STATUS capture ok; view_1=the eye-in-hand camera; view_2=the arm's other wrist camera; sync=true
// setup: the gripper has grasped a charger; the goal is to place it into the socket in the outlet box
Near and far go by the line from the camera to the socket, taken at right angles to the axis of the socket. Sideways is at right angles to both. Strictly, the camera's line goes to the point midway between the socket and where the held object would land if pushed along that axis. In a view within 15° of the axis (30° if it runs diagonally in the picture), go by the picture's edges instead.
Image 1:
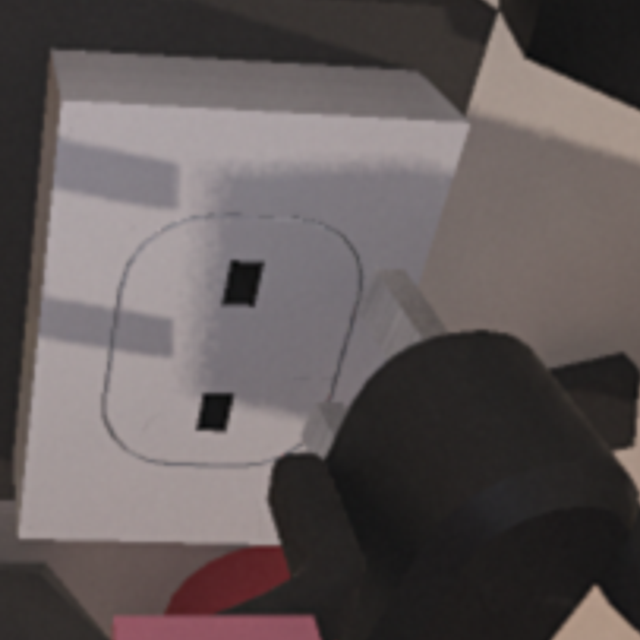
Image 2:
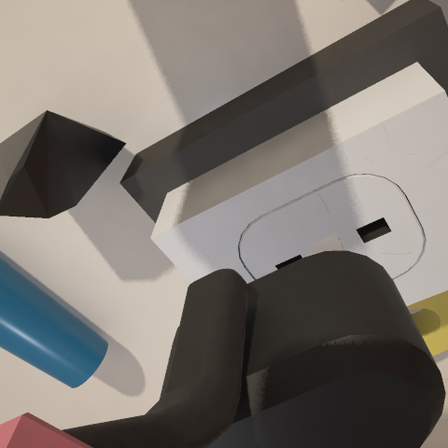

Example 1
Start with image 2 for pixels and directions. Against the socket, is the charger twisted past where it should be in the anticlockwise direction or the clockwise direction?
clockwise

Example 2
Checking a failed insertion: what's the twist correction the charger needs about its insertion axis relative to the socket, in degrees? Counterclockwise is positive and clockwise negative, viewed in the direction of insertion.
4°

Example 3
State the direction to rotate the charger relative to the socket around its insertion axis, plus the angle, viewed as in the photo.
counterclockwise, 4°

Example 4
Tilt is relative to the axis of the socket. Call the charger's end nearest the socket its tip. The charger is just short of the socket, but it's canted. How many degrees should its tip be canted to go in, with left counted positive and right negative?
-4°

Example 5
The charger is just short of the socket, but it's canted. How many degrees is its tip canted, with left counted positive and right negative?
+4°

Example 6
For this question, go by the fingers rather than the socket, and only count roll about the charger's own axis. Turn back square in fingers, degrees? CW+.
-9°

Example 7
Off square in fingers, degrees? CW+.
+9°

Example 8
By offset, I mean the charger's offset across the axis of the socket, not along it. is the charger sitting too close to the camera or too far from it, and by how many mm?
too close to the camera, 7.4 mm

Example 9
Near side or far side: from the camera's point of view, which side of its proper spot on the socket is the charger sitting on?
Near side

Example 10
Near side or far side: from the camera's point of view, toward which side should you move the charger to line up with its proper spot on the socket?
Far side

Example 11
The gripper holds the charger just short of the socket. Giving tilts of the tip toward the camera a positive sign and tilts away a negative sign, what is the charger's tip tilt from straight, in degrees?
-9°

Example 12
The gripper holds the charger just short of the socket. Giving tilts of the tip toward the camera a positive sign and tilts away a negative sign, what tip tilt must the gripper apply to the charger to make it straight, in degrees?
+9°

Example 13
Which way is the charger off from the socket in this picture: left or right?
left
